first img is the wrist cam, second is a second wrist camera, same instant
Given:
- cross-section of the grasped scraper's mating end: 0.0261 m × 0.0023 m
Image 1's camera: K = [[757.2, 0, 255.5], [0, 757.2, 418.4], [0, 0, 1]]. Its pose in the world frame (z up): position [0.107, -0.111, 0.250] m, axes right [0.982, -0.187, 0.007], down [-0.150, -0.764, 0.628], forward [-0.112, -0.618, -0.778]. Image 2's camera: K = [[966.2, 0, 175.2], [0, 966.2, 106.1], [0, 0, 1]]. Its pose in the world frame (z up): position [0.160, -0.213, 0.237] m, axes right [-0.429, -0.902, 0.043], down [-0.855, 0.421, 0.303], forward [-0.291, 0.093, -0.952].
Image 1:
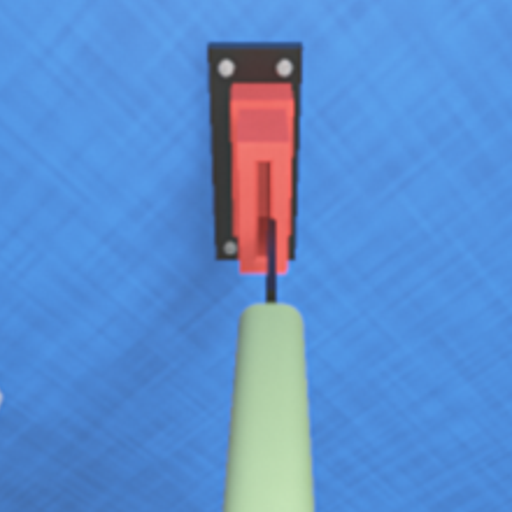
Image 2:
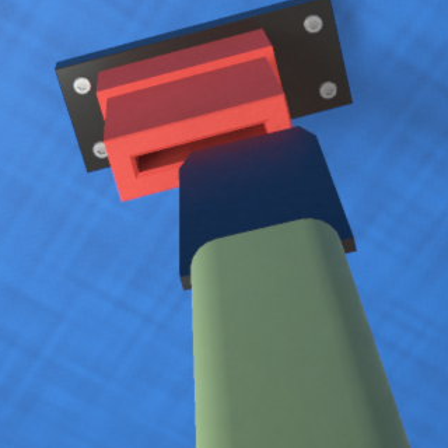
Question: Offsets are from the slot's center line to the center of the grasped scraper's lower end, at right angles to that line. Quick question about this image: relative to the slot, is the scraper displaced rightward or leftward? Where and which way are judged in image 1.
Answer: It's displaced rightward.
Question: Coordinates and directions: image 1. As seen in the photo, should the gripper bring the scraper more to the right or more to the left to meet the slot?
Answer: It should bring it more to the left.
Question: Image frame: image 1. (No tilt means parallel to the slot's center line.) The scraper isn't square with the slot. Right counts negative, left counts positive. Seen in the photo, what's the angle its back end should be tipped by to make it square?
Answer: -2°
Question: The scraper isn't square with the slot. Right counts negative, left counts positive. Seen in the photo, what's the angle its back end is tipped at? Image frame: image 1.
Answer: 2°
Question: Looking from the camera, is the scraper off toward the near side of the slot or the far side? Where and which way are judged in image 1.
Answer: Far side
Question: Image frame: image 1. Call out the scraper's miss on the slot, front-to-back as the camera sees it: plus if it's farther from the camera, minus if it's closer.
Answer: +8.8 mm
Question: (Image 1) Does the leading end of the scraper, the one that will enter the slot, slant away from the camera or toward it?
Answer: away
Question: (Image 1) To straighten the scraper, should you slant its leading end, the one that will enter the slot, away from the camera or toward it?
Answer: toward
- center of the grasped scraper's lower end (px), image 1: (271, 254)
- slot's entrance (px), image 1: (263, 212)
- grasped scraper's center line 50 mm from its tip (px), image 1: (270, 349)
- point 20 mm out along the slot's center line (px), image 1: (264, 245)
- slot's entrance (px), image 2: (202, 149)
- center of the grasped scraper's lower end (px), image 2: (245, 141)
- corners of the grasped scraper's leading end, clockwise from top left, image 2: (191, 151), (298, 125), (300, 131), (193, 157)
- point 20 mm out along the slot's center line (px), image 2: (209, 187)
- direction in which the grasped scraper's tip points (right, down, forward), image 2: [0.00, -0.34, 0.94]
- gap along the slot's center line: 7.7 mm
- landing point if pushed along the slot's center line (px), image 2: (241, 128)
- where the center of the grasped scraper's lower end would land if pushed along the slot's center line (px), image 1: (270, 242)
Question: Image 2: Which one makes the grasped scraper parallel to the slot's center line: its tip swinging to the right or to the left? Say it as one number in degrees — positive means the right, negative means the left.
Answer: -3
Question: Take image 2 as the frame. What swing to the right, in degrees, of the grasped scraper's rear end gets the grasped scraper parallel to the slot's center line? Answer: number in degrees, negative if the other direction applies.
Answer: 3
